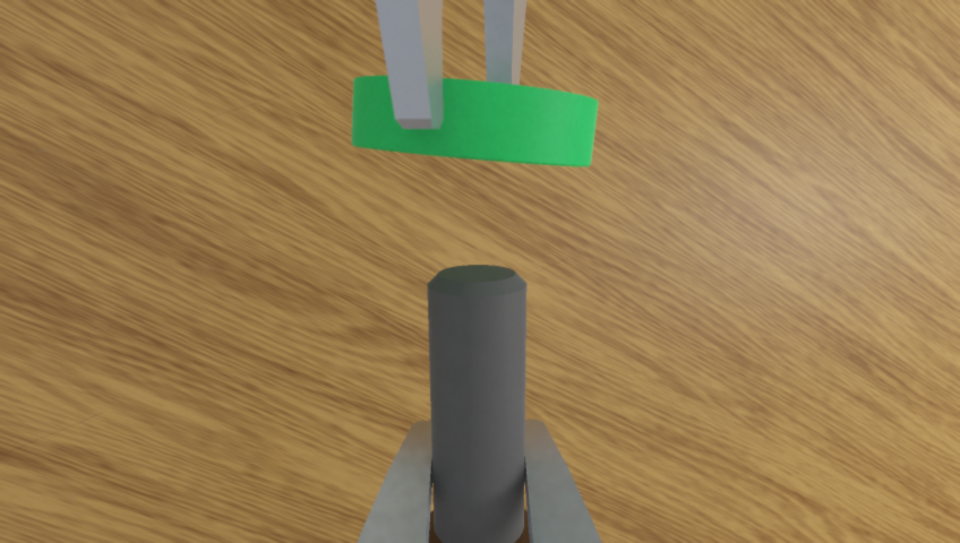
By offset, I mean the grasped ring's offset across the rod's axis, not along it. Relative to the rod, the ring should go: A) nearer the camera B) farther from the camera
B
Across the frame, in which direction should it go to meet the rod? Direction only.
right
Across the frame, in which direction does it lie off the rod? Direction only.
left
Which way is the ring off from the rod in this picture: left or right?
left
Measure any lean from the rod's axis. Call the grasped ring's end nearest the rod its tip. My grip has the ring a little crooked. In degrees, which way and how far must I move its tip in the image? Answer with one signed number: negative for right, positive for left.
-5°
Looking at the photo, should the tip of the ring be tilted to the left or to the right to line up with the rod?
To the right.
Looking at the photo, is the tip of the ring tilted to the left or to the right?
To the left.
